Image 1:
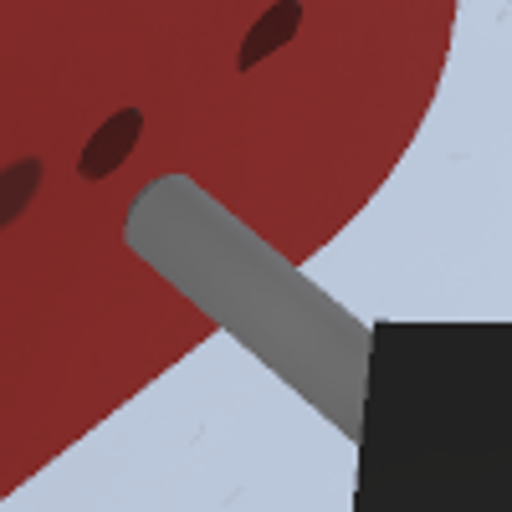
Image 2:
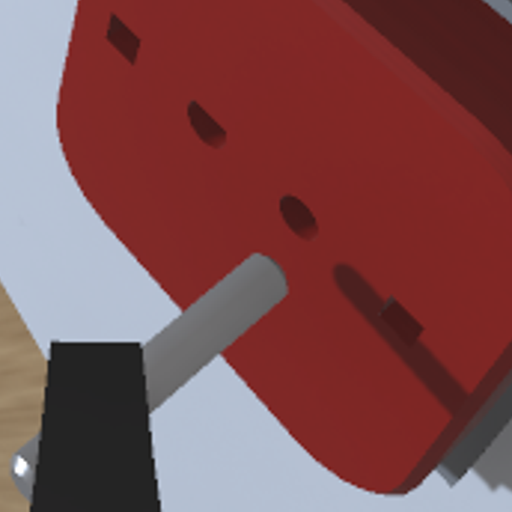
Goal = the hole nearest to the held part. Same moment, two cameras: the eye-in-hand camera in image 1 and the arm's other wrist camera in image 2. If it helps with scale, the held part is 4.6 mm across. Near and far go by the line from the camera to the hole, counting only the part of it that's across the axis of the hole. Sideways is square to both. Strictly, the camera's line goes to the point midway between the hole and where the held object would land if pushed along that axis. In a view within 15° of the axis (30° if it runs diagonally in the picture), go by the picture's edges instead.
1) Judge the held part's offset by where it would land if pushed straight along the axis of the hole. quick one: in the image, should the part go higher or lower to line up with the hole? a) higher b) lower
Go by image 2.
a
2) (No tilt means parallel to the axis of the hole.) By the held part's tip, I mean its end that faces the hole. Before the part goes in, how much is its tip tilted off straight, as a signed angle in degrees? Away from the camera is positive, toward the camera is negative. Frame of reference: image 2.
-2°
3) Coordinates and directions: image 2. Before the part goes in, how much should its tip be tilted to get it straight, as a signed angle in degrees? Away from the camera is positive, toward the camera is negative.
+2°
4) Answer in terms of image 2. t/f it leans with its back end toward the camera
false
